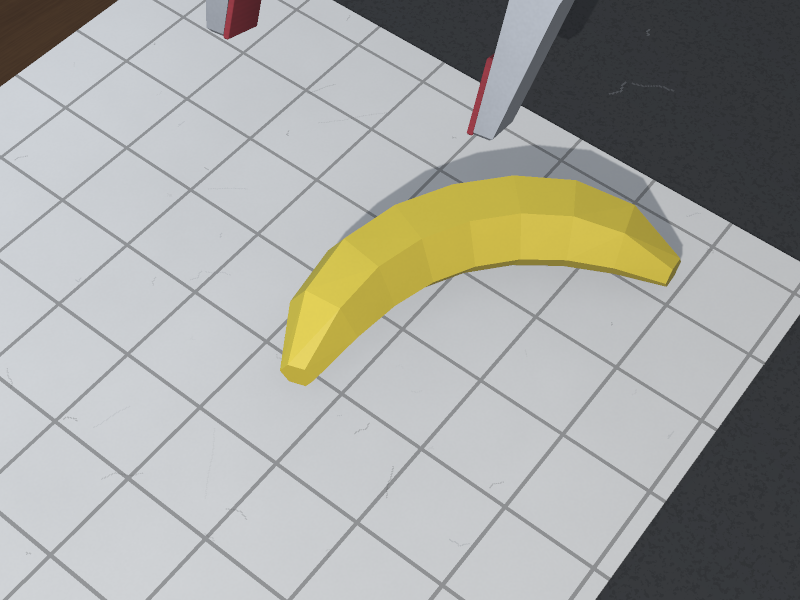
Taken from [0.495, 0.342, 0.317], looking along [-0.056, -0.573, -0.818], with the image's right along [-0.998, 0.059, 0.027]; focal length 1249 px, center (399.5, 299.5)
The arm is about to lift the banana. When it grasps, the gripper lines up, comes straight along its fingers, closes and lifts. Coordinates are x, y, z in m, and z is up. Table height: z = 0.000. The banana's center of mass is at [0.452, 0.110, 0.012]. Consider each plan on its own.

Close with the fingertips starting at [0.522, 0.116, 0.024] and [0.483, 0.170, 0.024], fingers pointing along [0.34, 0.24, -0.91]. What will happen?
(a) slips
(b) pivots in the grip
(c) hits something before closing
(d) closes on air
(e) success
d

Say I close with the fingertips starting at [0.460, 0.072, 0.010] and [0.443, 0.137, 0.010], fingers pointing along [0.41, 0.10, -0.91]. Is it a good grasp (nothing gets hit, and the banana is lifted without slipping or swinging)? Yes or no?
Yes

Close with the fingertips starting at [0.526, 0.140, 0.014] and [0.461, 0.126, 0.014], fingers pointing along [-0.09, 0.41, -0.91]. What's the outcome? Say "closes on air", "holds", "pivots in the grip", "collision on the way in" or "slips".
collision on the way in
